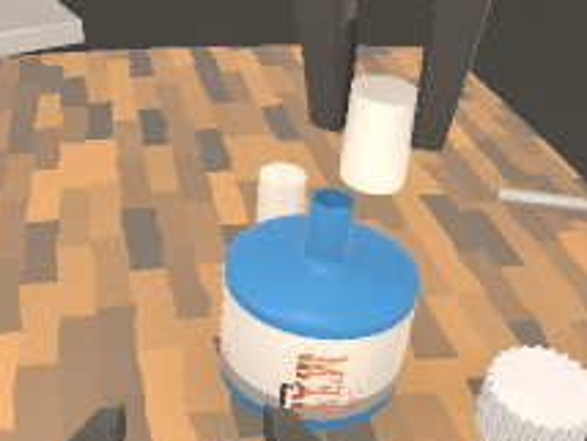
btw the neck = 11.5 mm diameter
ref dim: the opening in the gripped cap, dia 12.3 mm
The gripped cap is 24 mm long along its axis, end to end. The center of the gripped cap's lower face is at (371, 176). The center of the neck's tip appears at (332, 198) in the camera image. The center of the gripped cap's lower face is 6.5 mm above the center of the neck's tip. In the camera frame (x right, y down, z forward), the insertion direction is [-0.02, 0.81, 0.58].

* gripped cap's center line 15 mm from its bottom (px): (380, 123)
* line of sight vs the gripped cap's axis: 59 deg
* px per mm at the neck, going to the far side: 2.0
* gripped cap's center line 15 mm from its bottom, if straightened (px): (379, 122)
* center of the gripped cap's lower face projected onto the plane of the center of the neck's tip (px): (368, 199)

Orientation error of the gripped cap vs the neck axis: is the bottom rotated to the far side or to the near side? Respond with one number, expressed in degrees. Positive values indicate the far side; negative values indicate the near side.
+3

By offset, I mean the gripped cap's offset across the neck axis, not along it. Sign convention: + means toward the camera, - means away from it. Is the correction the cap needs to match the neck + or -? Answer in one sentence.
The correction is +.

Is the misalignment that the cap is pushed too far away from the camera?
Yes
